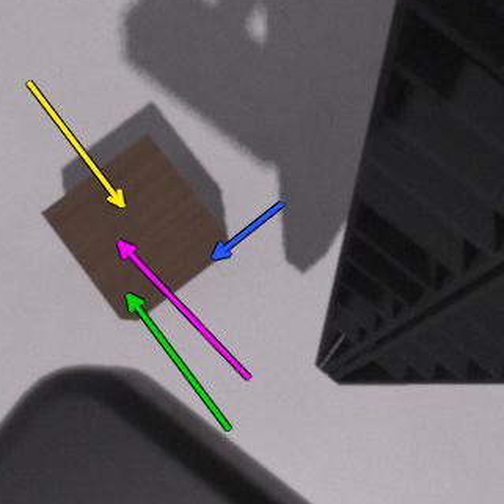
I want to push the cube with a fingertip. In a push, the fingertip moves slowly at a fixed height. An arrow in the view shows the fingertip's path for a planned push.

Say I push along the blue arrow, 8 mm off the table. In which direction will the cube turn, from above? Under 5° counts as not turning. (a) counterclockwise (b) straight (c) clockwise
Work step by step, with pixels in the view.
The push goes from (281, 204) to (214, 256).
In the view, it goes mostly left.
The center of mass is at (142, 233). Projected to the push's height, it's at (147, 237).
The push's line passes below the center of mass.
Pushing left, below the center of mass, turns it clockwise.
Answer: c
